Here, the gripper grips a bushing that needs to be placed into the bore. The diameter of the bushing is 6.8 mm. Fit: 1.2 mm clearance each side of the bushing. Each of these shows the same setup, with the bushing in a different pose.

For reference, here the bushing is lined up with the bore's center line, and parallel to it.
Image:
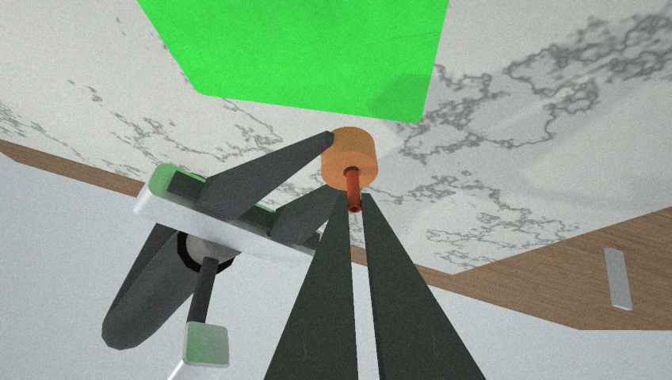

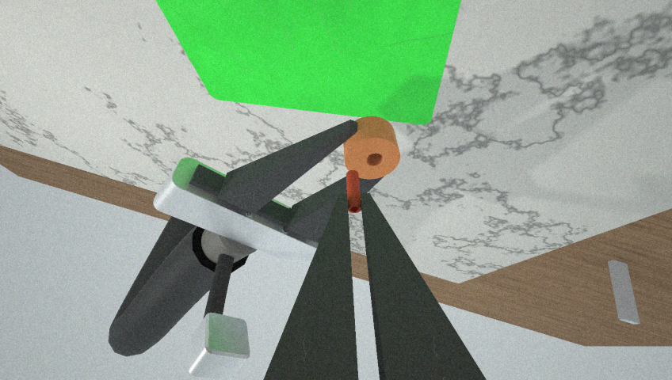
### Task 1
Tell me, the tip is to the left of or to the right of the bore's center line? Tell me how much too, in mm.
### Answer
13.4 mm left
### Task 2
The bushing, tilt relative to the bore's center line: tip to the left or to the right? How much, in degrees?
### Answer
1° right
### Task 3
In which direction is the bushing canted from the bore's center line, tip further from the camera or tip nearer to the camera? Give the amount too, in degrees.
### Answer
3° nearer
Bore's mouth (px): (374, 160)
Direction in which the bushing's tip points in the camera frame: [-0.02, -0.77, 0.64]

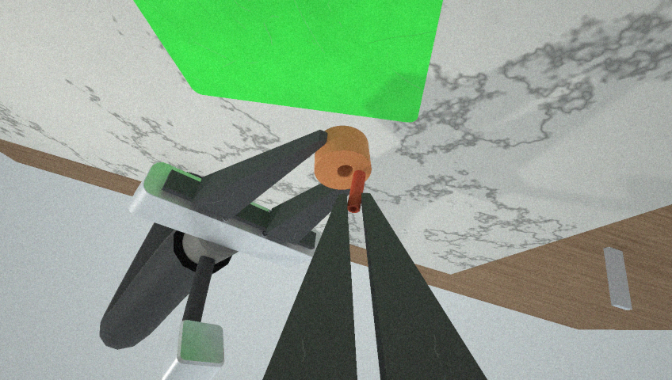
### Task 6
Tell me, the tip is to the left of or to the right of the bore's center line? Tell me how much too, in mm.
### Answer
7.6 mm right
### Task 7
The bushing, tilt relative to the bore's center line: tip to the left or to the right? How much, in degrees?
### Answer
12° right
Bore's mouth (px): (345, 171)
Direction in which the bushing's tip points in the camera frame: [0.18, -0.76, 0.62]

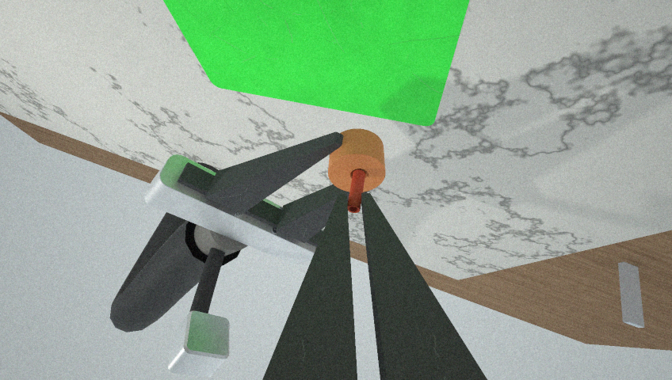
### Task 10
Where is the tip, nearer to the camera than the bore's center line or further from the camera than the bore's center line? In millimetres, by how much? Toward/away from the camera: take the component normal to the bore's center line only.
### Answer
1.4 mm nearer
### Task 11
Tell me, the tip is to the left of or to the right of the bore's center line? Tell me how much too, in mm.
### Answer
0.0 mm
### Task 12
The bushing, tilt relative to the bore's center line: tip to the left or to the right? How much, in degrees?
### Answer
7° right
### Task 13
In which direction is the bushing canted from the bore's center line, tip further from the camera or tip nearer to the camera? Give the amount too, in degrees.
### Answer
1° nearer
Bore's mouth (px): (359, 174)
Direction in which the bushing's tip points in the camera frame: [0.17, -0.78, 0.61]
